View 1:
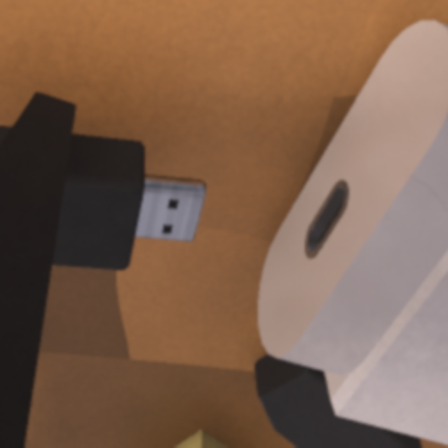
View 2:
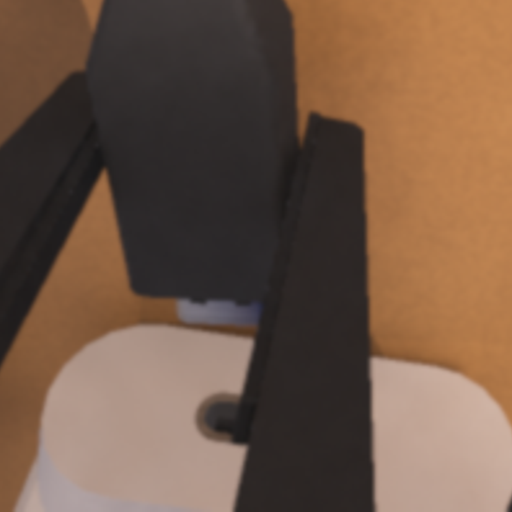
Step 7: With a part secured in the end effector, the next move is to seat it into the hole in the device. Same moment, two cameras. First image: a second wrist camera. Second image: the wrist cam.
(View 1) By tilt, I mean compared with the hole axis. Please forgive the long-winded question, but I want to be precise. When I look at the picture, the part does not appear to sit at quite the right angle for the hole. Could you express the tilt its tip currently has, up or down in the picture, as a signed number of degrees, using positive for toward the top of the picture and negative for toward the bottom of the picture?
+11.3°
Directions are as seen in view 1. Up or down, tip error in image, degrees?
Up 11.3°
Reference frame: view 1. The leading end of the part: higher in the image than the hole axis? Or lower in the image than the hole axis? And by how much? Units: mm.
lower, 3 mm
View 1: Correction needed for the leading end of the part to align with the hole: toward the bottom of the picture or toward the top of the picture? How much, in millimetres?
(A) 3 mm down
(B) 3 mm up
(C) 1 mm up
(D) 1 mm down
B
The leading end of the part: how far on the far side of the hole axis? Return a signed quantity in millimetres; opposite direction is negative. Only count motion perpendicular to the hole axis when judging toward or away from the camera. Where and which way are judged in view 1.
3
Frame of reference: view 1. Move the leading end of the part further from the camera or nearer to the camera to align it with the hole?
nearer
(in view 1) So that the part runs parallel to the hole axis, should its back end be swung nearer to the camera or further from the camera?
nearer
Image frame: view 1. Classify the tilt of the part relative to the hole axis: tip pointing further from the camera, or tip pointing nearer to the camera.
nearer
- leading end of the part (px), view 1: [199, 211]
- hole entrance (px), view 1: [326, 219]
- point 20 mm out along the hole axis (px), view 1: [160, 166]
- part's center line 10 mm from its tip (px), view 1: [109, 203]
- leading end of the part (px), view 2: [227, 312]
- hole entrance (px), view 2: [253, 421]
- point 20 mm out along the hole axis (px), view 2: [288, 270]
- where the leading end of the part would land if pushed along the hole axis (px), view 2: [207, 414]
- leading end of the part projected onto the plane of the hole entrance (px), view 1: [309, 245]
